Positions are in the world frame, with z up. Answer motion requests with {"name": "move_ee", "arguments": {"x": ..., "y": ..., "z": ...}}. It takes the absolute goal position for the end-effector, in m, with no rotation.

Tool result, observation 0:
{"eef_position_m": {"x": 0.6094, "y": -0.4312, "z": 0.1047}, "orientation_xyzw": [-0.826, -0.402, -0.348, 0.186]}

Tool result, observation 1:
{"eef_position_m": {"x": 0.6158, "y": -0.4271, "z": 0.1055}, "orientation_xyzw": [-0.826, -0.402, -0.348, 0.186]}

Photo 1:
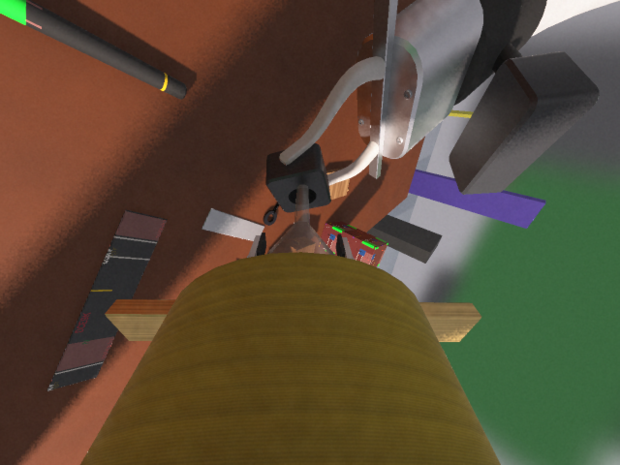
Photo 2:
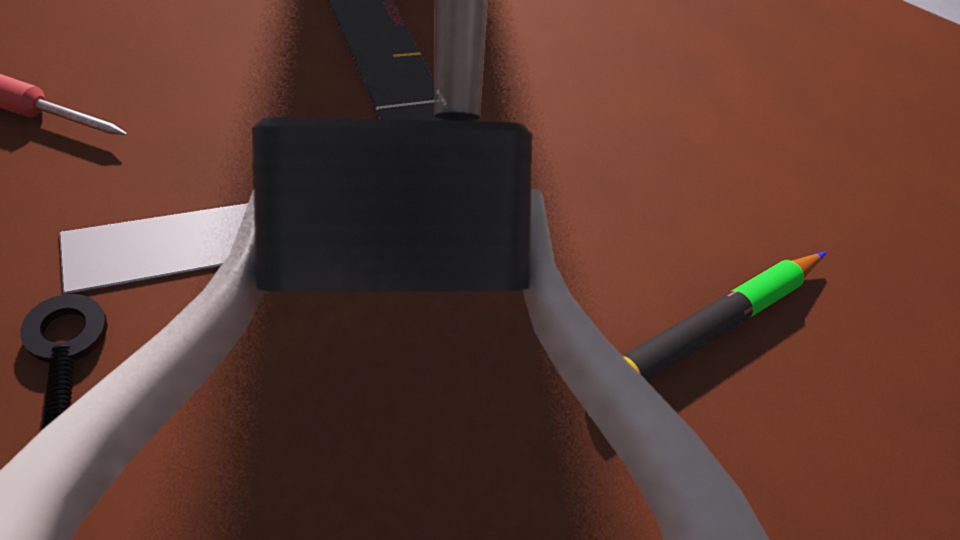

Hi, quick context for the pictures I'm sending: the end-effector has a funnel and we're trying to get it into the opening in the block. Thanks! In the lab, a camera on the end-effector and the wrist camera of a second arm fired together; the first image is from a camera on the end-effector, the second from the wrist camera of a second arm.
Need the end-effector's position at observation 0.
{"x": 0.6094, "y": -0.4312, "z": 0.1047}
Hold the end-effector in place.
{"name": "move_ee", "arguments": {"x": 0.6158, "y": -0.4271, "z": 0.1055}}
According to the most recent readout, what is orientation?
[-0.826, -0.402, -0.348, 0.186]
